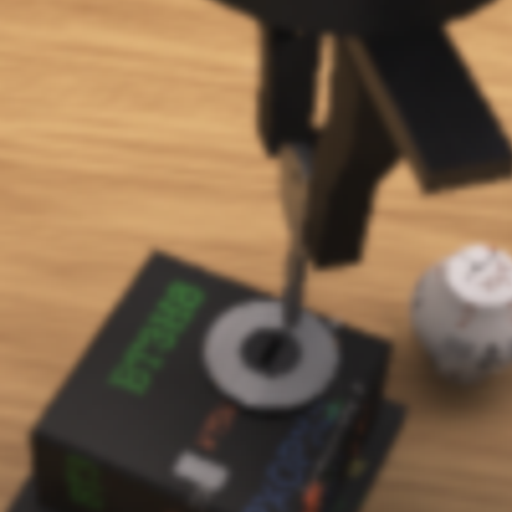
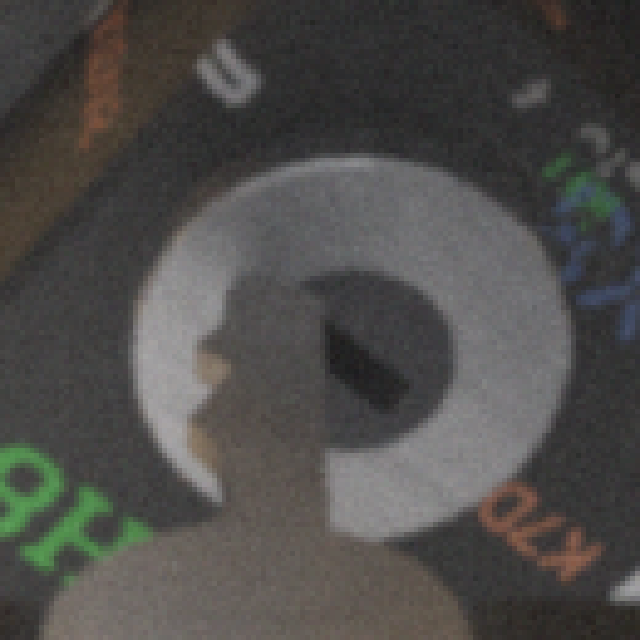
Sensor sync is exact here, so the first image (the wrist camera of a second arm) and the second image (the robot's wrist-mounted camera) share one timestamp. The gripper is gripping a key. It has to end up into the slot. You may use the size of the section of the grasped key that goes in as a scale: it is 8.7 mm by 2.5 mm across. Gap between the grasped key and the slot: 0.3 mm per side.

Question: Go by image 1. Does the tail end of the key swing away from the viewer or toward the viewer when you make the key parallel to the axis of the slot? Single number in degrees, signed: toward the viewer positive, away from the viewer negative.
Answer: 0.0

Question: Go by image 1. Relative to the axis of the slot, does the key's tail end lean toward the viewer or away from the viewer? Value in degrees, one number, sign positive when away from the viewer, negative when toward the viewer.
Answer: 0.0

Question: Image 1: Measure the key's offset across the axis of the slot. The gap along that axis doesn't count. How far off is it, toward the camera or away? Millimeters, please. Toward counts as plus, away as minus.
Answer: -8.5 mm

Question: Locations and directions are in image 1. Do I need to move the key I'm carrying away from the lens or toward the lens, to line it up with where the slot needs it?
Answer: I need to move it toward the lens.

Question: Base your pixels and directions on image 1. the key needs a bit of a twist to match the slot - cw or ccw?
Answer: cw

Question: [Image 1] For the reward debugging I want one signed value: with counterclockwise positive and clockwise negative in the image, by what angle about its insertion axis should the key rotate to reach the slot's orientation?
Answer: -41.4°
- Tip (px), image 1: (288, 322)
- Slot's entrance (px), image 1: (270, 352)
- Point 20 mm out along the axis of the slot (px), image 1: (276, 297)
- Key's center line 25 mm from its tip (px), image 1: (296, 251)
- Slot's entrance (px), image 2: (350, 362)
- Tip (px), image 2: (255, 292)
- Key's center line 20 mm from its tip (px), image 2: (255, 453)
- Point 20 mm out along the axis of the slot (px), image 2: (359, 526)
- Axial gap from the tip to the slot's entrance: 1.1 mm
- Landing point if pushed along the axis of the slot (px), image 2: (255, 284)
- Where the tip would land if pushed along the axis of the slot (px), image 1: (287, 324)
